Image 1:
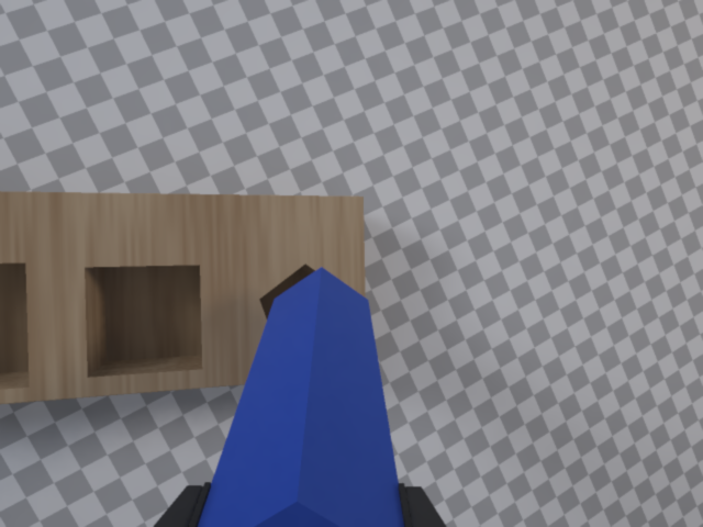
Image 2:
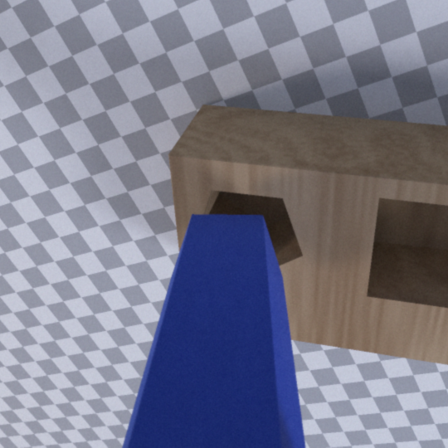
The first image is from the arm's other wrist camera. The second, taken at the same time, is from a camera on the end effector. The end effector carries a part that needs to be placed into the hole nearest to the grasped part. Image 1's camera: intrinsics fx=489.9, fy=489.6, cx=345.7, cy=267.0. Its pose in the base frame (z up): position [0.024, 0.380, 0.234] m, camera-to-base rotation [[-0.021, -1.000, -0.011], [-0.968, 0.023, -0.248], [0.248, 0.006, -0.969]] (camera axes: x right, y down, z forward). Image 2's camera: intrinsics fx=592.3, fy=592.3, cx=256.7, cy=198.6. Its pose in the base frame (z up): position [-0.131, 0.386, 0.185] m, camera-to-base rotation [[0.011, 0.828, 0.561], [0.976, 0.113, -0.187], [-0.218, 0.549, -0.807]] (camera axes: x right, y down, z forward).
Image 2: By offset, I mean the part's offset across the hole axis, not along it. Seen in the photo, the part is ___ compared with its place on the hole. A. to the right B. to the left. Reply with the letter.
B
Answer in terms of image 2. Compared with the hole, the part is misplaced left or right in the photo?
Left
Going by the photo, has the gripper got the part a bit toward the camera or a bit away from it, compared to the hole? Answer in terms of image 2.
A bit away from the camera, 1.9 mm.
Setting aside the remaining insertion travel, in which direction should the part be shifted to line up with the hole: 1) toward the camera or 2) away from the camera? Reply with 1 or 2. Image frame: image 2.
1
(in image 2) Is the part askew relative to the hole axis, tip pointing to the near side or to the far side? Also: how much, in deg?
Far side, 20°
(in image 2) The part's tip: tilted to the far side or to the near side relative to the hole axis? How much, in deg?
Far side, 20°
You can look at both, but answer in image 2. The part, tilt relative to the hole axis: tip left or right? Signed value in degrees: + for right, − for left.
-7
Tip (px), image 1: (321, 313)
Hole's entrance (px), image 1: (306, 312)
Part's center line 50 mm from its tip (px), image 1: (316, 373)
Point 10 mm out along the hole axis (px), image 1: (310, 314)
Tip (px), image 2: (227, 259)
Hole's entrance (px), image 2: (247, 234)
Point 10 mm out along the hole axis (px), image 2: (241, 251)
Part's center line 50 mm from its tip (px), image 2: (221, 333)
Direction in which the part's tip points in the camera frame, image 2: [-0.02, -0.30, 0.95]
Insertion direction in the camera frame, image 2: [0.22, -0.55, 0.81]
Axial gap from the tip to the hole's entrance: 14.8 mm
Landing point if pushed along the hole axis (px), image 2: (237, 234)
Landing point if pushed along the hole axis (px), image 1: (314, 310)
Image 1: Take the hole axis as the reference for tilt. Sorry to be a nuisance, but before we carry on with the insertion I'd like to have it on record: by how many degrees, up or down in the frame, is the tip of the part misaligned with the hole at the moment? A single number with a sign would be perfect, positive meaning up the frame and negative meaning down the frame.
+17°
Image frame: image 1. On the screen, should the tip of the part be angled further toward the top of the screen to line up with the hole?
No
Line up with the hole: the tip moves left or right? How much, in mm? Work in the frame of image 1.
Left, 3.8 mm
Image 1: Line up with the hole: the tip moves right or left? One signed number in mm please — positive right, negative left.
-3.8
